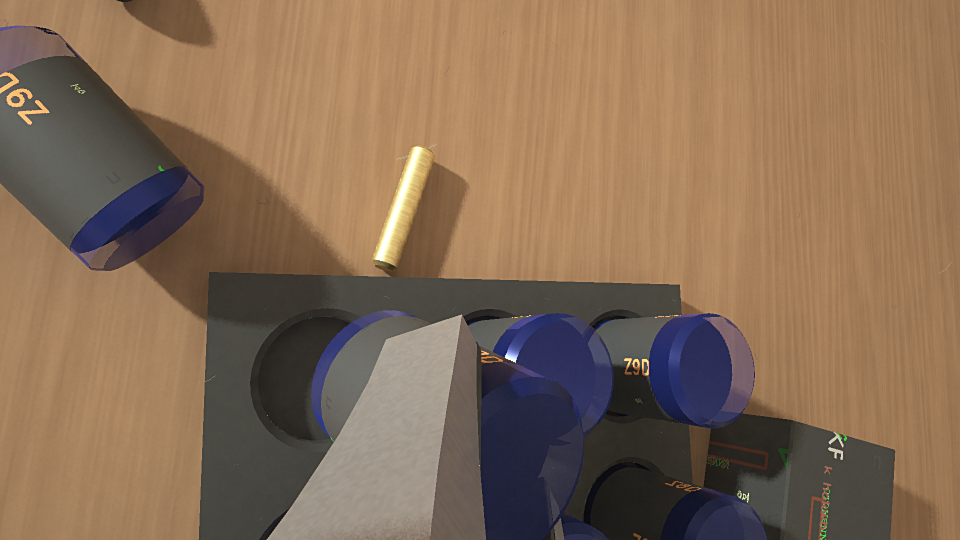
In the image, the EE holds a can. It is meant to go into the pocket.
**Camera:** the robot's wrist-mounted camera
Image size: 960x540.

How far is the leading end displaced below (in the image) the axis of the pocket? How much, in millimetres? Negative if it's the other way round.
-2
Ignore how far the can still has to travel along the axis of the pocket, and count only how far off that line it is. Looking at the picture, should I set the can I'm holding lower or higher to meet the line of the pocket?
lower
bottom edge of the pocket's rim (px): [324, 444]
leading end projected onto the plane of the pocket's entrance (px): [348, 371]
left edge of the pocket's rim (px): [258, 380]
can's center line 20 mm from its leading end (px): [423, 409]
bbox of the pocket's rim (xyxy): [258, 316, 387, 444]
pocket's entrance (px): [326, 379]
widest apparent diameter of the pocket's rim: 133 px
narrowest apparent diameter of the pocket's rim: 125 px
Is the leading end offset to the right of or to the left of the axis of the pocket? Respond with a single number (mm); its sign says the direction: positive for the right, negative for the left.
6
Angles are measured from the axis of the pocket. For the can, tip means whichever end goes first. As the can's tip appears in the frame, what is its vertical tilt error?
Tip tilted up
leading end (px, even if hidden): [377, 377]
